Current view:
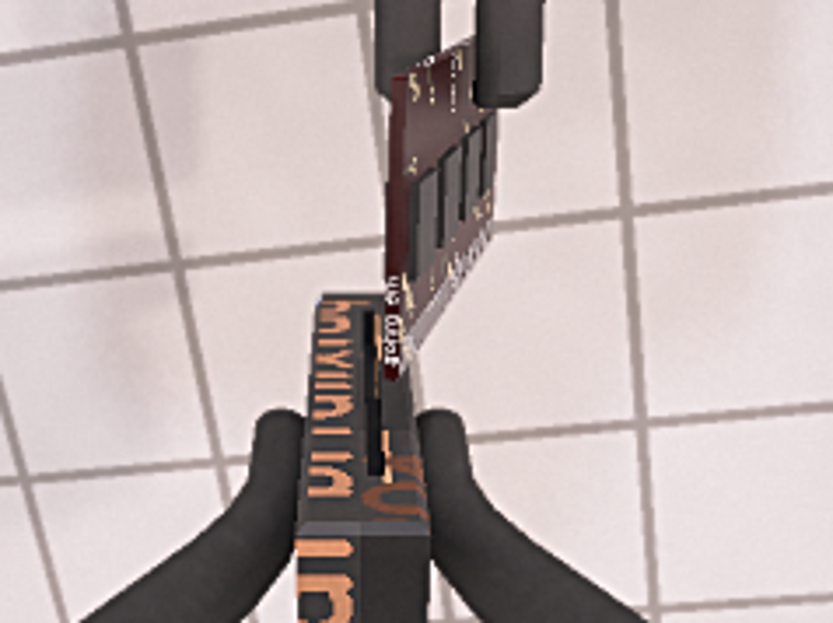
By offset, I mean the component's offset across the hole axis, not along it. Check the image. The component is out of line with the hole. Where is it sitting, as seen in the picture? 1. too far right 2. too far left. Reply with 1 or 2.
1
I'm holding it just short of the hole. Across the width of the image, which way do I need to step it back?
To the left.
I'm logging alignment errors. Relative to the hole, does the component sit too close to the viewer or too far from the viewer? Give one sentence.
It sits too close to the viewer.
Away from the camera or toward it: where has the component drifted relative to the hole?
Toward it
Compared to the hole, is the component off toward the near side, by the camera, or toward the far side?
Toward the near side, 8.5 mm.
